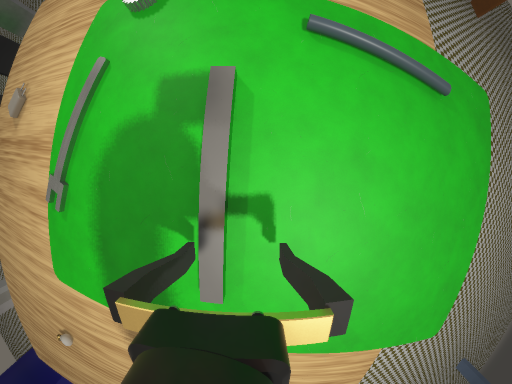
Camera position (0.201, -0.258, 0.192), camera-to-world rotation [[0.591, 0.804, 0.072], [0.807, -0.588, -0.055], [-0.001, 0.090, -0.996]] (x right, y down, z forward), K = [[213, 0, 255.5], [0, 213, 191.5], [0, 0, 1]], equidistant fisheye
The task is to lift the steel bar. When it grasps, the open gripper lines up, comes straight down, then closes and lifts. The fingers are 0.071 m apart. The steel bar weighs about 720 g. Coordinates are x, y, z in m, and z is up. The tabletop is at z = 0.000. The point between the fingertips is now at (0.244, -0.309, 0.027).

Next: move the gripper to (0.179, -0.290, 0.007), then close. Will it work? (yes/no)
yes

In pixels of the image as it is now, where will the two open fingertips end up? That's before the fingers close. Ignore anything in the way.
(174, 175) and (252, 174)

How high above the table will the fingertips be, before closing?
0.007 m

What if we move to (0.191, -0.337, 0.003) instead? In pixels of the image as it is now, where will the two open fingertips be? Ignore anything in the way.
(149, 213) and (218, 215)
